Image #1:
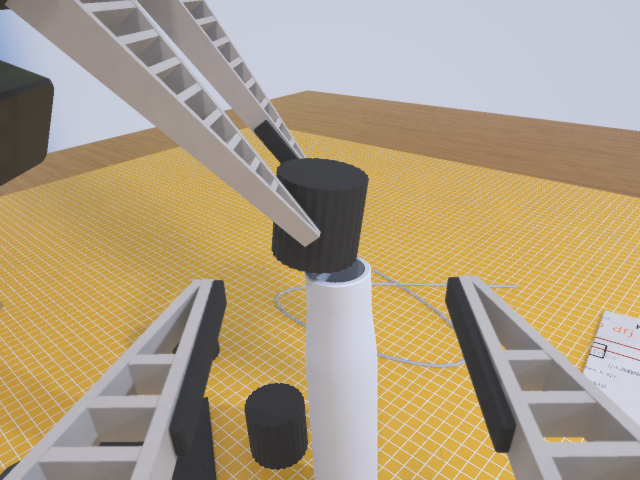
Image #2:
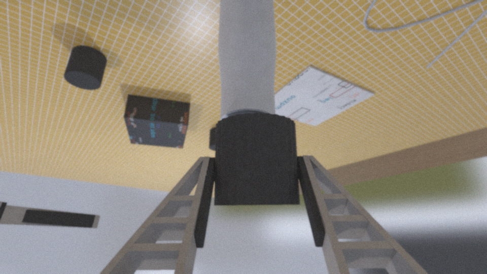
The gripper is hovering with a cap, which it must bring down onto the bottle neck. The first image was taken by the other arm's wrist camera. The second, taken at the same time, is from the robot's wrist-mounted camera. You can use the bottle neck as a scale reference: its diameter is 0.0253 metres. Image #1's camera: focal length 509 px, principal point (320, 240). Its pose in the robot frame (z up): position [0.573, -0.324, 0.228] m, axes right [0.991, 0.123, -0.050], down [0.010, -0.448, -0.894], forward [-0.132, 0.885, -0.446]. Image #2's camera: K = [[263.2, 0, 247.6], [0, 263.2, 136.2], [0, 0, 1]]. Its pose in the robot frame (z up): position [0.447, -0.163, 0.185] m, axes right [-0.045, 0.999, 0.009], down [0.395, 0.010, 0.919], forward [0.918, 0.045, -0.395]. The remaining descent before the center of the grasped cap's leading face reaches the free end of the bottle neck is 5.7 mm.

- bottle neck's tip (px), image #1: (337, 268)
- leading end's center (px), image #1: (314, 251)
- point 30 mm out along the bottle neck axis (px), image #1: (334, 194)
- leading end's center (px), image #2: (255, 126)
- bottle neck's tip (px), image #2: (247, 123)
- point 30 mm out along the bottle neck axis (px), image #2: (248, 189)
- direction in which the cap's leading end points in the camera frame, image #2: [-0.01, -0.97, 0.25]
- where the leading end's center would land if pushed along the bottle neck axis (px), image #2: (255, 113)
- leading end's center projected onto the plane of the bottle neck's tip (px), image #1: (315, 264)

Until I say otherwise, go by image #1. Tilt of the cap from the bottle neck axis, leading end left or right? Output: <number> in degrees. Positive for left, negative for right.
9

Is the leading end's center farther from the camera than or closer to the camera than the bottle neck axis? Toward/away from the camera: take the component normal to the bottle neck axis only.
farther

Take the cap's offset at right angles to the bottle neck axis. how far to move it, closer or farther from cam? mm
closer, 3.8 mm

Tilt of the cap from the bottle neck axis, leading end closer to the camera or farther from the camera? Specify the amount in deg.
1° farther

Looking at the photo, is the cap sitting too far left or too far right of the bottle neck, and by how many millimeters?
Too far left, 8.5 mm

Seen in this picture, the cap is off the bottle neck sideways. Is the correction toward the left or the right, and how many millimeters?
Toward the right, 8.5 mm
